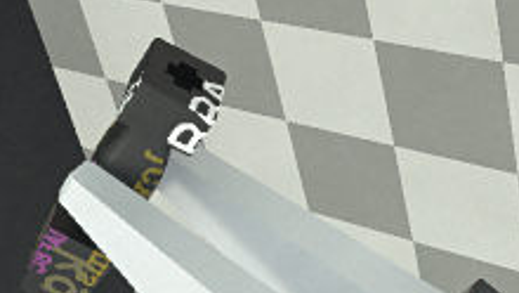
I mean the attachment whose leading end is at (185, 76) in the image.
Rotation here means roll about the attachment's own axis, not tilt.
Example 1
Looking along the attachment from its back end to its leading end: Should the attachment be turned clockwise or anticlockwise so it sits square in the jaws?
anticlockwise

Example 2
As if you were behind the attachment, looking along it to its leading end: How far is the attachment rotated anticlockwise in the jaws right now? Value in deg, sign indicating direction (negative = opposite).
-20

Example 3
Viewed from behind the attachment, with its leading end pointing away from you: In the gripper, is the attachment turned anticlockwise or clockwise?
clockwise
